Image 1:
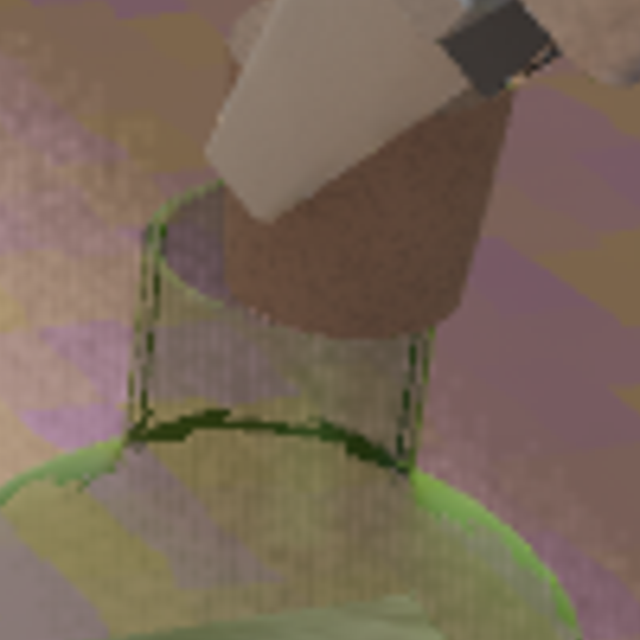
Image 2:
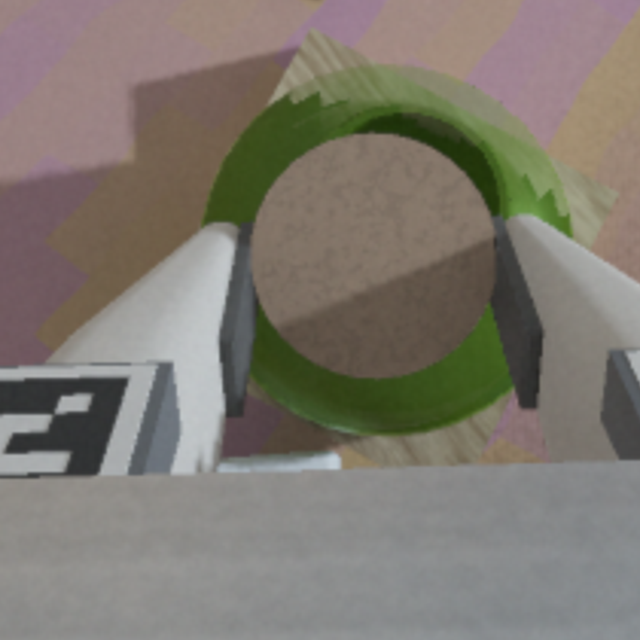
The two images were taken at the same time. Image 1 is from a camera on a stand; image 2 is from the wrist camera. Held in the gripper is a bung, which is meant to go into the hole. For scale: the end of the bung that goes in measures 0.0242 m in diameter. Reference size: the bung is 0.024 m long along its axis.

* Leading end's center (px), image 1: (343, 280)
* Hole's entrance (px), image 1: (293, 248)
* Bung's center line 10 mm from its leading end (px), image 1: (356, 184)
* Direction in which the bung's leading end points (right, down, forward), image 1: [0.02, 0.82, 0.58]
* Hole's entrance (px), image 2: (405, 205)
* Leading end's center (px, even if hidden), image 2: (361, 280)
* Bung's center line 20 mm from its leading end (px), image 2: (372, 259)
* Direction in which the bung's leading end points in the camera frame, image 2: [-0.06, 0.09, 0.99]
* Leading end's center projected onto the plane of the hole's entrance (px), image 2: (361, 282)
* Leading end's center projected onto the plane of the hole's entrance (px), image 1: (339, 313)

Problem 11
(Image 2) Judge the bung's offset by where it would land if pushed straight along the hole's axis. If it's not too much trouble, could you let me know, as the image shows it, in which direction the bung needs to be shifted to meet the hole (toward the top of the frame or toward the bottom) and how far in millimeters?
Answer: Toward the top of the frame, 10.2 mm

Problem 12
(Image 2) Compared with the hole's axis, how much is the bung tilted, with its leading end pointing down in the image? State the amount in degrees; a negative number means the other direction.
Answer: +1

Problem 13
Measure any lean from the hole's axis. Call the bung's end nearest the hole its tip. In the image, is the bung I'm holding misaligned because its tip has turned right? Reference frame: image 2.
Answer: No

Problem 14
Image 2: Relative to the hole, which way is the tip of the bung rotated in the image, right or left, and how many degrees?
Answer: Left, 2 degrees

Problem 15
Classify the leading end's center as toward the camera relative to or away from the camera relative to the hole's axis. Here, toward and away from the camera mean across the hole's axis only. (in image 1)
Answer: Toward

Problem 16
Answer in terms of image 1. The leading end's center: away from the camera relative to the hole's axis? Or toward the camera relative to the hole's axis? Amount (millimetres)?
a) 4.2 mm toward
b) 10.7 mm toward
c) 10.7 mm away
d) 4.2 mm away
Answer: b
